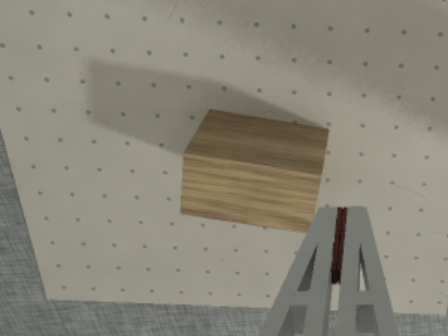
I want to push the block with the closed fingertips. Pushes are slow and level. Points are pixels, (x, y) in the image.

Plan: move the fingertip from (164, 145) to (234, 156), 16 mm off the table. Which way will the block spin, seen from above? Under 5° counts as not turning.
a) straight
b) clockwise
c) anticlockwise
a
